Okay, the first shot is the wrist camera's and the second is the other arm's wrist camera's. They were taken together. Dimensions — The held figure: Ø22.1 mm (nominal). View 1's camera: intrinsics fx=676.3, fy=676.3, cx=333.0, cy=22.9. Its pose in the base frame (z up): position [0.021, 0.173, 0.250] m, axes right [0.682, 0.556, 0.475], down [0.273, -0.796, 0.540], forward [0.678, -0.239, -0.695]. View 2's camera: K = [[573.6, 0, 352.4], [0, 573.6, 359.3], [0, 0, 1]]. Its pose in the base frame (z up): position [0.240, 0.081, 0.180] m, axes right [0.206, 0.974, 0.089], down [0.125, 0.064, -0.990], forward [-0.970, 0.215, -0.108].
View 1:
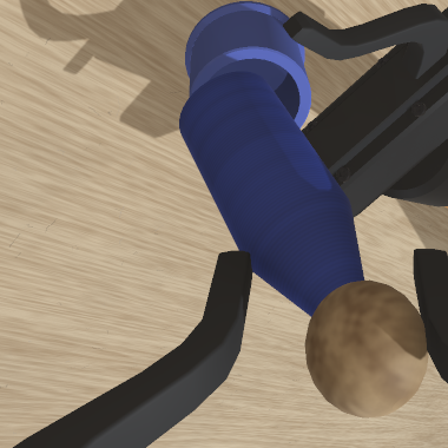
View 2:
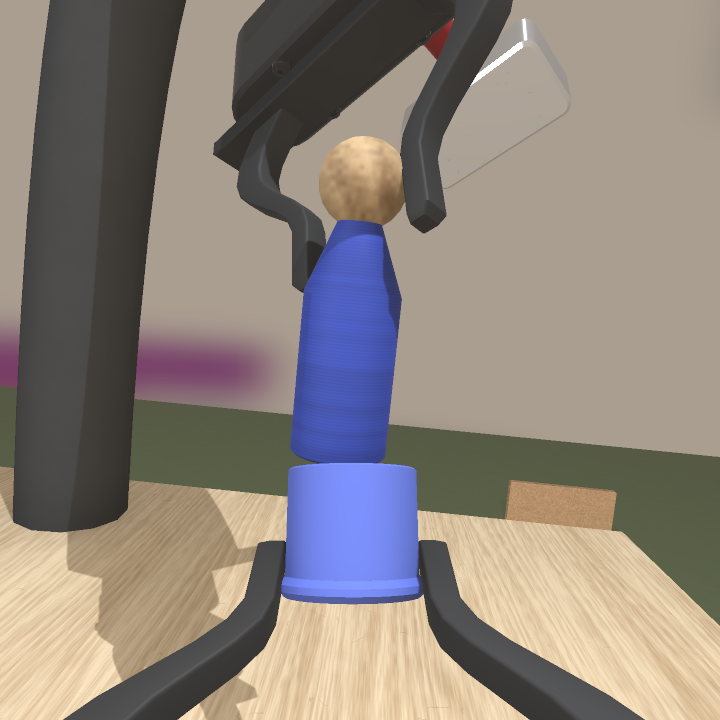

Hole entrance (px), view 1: [251, 102]
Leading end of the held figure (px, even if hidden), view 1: [226, 110]
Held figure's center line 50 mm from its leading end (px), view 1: [334, 291]
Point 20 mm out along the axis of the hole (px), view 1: [257, 151]
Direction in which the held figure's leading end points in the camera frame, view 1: [-0.48, -0.53, 0.70]
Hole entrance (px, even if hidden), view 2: [352, 469]
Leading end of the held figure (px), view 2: [337, 452]
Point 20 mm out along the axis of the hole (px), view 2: [352, 382]
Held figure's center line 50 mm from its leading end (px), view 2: [358, 234]
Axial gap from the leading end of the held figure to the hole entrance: 4.3 mm
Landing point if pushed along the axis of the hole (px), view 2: [337, 471]
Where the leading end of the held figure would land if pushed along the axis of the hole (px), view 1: [225, 100]
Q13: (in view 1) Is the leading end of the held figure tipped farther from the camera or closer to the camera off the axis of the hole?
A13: Closer
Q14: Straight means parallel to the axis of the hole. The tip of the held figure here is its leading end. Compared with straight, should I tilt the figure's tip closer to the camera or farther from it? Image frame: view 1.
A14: Farther from the camera.
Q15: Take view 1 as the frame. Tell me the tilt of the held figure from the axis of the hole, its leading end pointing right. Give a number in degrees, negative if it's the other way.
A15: -19
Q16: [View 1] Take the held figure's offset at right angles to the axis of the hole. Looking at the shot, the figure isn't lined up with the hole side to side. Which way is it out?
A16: Left
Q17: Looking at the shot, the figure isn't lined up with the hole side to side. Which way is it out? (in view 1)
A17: Left
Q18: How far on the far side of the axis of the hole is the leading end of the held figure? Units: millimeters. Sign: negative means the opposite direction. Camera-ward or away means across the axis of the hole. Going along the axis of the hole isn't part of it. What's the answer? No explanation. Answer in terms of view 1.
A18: -1.2
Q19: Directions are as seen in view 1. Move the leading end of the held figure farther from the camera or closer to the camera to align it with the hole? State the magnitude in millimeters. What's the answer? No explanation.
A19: Farther, 1.2 mm
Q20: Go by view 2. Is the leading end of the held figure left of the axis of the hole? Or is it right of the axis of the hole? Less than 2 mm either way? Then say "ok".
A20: Left
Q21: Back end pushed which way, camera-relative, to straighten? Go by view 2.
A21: Away from the camera.
